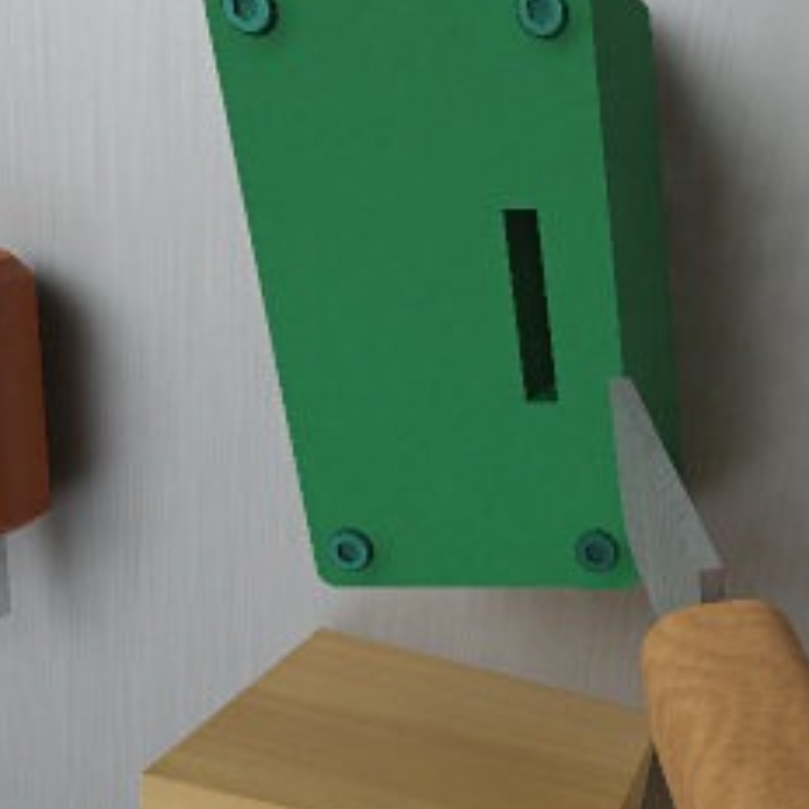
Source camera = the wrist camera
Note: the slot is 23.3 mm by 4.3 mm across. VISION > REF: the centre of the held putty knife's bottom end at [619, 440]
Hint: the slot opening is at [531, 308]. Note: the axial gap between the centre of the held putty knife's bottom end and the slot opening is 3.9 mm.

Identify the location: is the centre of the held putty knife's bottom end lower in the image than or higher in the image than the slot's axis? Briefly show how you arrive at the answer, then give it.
Tip at [619, 440], slot at [531, 308]
Gap along the axis ≈ 3.9 mm
Pushed straight in, it lands at [625, 434]
Its miss has a component of 126.9 px toward the bottom of the picture
Scale that way ≈ 8.04 px/mm
Offset = 126.9 / 8.04 = 15.8 mm
Answer: Lower
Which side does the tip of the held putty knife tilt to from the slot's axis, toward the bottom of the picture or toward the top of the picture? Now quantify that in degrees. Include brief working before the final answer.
Tip at [619, 440]
50 mm back along its center line: [695, 618]
If it were straight, that would be at [517, 543]
The difference has a component of 86.4 px toward the bottom of the picture
At about 9.88 px/mm, that's 86.4 / 9.88 = 8.7 mm
Its back end leans asin(8.7 / 50) = 10° that way, so its tip points toward the top of the picture
Answer: Up, 10 degrees
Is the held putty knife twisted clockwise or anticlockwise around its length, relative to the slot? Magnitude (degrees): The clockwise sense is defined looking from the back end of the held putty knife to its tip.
0 degrees
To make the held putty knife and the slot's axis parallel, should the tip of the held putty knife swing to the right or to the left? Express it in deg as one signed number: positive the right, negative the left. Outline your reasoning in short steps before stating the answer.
Tip at [619, 440]
50 mm back along its center line: [695, 618]
If it were straight, that would be at [517, 543]
The difference has a component of 160.8 px to the right
At about 10.17 px/mm, that's 160.8 / 10.17 = 15.8 mm
Its back end leans asin(15.8 / 50) = 18° that way, so its tip points to the left
Answer: 18
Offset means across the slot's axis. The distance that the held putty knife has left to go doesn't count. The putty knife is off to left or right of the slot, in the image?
Right
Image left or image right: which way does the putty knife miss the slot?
Image right
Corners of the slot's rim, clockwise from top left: [502, 208], [537, 208], [558, 402], [525, 402]
